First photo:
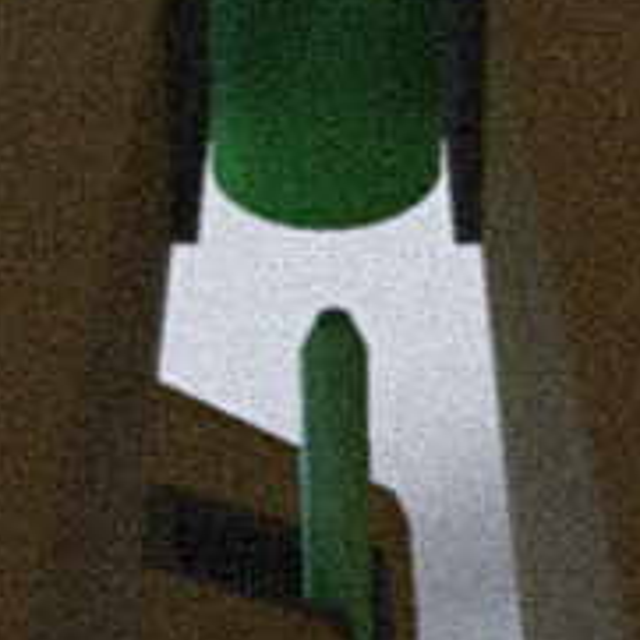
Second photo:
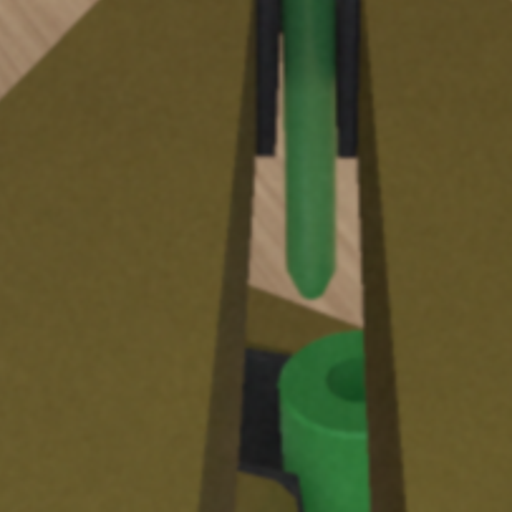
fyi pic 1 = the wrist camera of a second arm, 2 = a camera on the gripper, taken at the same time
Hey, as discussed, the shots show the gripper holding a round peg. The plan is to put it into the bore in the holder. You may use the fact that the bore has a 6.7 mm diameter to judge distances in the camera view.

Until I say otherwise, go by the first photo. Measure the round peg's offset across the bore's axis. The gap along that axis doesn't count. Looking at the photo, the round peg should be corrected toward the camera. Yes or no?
No
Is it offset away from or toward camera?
Toward
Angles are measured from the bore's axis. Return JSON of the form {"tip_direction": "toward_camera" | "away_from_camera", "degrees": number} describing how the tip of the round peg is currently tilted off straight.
{"tip_direction": "toward_camera", "degrees": 2}
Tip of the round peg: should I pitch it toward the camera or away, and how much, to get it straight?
Away, 2°
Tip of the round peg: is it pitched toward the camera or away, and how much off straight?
Toward, 2°
